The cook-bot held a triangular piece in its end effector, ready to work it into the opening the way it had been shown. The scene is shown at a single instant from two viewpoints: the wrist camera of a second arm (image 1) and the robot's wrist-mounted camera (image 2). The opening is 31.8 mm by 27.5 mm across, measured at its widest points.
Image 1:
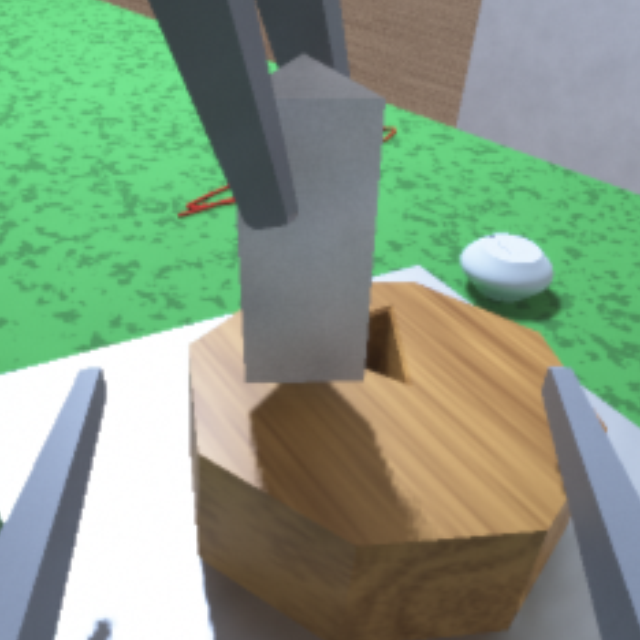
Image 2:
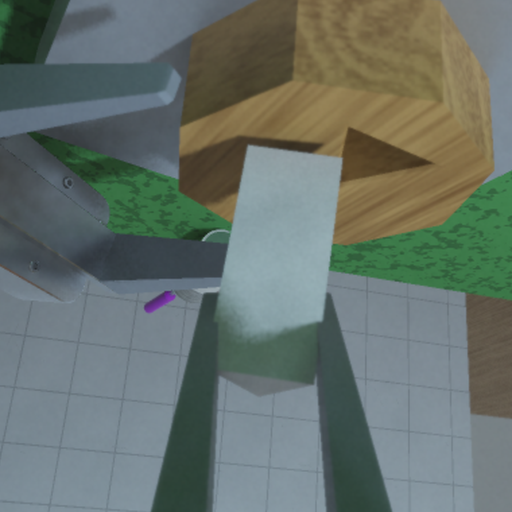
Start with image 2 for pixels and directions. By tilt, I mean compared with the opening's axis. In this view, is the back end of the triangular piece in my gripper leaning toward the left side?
Yes
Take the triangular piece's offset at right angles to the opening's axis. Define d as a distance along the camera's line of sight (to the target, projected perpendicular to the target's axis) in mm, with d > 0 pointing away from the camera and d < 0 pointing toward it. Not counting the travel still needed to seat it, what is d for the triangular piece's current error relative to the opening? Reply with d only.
-7.2
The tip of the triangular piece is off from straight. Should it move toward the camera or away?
toward
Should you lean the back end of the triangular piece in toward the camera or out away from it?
away
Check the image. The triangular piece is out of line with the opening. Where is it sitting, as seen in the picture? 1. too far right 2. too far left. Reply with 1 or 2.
2
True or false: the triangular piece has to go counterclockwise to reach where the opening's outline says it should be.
False.
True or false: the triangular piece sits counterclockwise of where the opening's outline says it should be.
True.
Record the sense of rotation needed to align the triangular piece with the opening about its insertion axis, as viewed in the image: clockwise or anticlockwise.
clockwise
